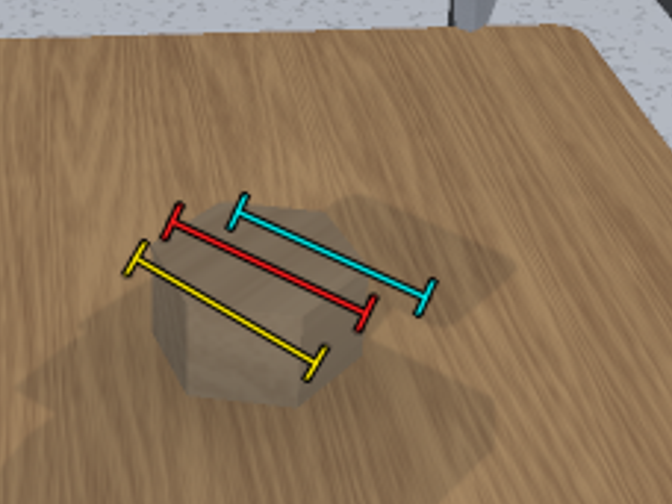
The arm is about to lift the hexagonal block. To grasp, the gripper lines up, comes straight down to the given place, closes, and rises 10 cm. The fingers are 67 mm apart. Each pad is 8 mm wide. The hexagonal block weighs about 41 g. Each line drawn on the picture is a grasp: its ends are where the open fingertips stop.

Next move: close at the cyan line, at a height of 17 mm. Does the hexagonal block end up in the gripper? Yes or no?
No
